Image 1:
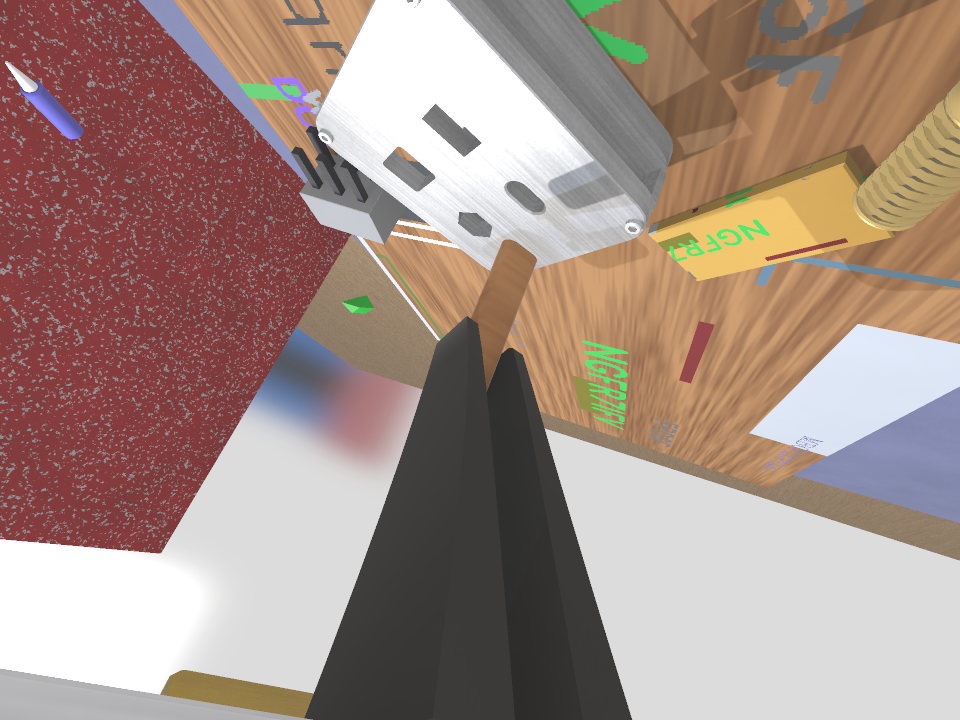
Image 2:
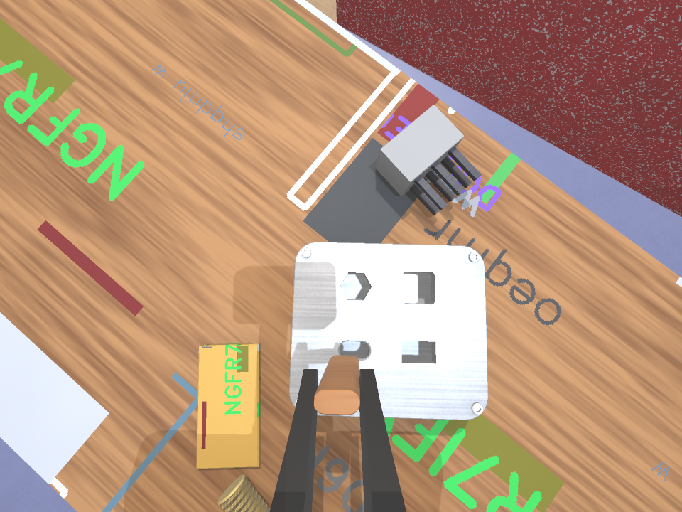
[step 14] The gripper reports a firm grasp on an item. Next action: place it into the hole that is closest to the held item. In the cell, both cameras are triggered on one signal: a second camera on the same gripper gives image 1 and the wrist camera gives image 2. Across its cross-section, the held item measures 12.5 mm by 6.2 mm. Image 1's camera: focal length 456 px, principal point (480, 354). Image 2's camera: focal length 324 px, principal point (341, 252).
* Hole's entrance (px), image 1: (525, 198)
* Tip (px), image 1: (519, 251)
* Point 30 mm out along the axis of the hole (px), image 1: (487, 278)
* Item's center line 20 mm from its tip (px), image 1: (496, 308)
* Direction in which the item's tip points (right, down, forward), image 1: [0.36, -0.89, 0.27]
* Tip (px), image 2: (344, 363)
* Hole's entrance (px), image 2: (354, 350)
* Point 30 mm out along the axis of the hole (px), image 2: (357, 365)
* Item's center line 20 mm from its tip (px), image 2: (341, 375)
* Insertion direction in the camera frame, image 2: [0.01, 0.12, 0.99]
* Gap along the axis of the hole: 17.2 mm
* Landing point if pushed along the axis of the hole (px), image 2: (343, 354)
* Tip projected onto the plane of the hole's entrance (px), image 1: (540, 206)
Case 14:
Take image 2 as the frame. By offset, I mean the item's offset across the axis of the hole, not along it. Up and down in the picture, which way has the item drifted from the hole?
Down
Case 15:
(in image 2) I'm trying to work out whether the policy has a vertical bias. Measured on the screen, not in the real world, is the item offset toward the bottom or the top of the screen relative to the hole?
Bottom
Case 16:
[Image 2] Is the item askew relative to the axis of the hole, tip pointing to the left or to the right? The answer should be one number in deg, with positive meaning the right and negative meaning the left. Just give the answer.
3
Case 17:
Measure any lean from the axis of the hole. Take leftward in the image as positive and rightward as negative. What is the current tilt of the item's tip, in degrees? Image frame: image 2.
-3°
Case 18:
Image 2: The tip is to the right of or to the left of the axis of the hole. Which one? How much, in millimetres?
4.9 mm left
